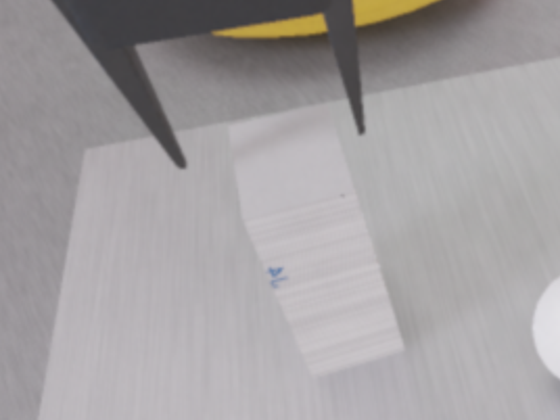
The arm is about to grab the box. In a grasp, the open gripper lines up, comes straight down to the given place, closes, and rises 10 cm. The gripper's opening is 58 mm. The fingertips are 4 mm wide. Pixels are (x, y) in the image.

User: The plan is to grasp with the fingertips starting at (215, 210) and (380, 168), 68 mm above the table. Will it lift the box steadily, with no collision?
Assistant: Yes
